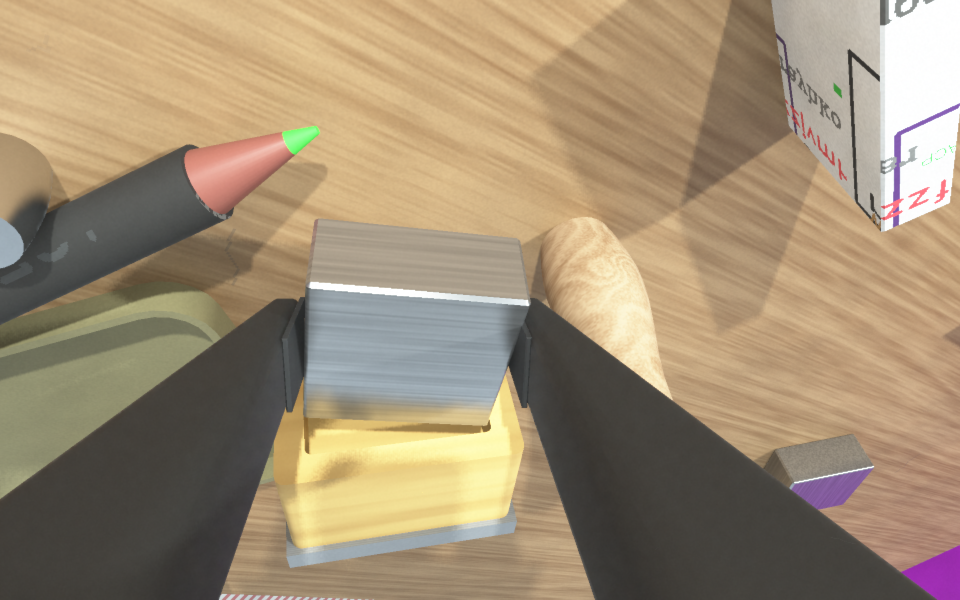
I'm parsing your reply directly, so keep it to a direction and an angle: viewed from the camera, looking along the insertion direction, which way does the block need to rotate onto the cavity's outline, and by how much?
counterclockwise 7°

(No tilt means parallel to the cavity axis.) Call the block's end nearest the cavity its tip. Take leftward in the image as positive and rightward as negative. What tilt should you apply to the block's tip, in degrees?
-7°

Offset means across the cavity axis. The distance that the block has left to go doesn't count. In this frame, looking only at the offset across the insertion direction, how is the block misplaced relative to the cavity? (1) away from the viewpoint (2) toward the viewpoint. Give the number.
1

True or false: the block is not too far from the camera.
False

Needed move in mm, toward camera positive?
1.8 mm
